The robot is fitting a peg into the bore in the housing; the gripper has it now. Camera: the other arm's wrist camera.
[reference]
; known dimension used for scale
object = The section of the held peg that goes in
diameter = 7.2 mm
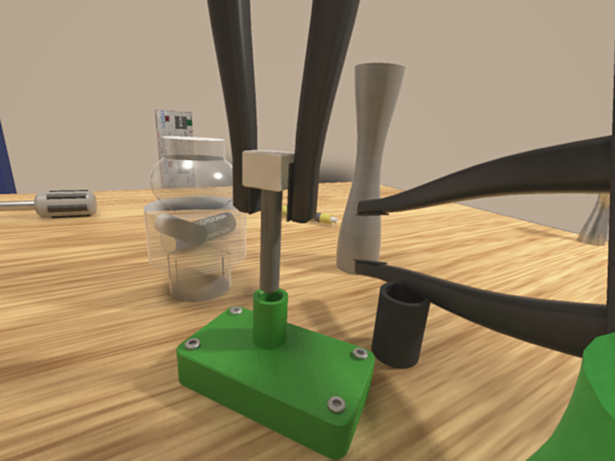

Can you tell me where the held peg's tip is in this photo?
[269, 289]

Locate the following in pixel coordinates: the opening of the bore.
[270, 295]

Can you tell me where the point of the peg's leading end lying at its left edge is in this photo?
[262, 289]

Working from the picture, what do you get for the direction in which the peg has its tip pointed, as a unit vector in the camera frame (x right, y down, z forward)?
[-0.06, 0.95, 0.31]

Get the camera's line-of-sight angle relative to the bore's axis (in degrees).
60

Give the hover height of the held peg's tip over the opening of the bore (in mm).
2.9

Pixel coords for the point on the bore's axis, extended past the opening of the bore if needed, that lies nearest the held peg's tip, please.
[271, 288]

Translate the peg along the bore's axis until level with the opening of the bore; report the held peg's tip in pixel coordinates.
[269, 297]

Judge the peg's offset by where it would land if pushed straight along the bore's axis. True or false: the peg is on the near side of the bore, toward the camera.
True

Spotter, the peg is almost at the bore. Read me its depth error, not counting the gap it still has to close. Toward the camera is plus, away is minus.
+1.3 mm

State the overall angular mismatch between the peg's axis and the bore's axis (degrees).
0
